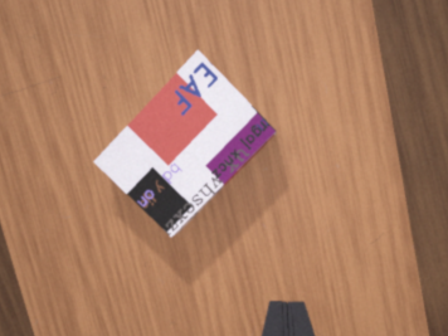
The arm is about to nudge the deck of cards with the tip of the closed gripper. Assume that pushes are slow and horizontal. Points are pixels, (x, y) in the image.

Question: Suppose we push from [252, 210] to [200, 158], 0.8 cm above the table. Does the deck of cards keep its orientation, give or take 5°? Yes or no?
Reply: Yes
